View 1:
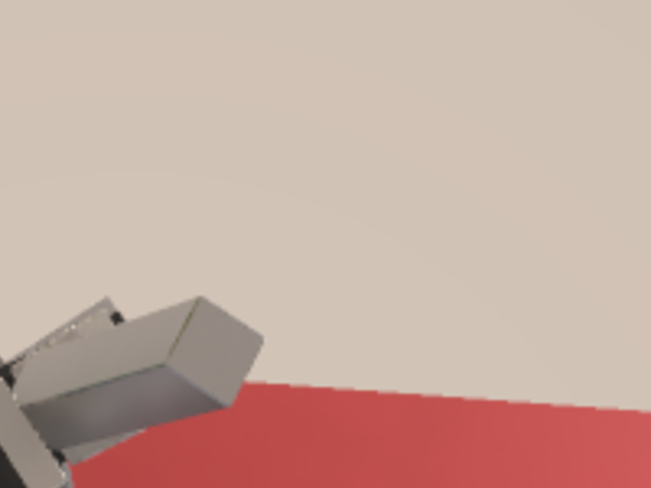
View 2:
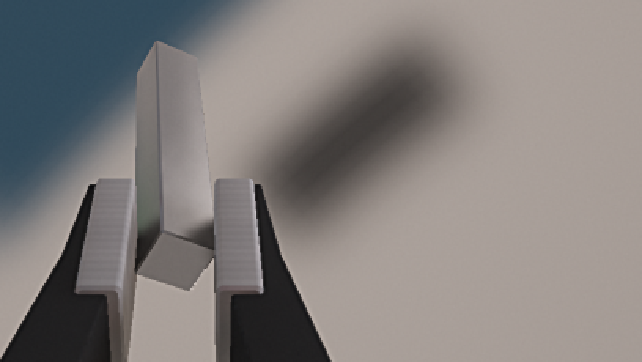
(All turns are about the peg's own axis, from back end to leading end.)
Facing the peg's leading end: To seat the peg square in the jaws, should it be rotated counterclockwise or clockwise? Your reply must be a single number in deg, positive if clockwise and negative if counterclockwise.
27.7

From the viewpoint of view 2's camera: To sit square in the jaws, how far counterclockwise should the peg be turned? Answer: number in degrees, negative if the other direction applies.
27.7

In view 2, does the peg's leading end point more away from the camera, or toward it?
away
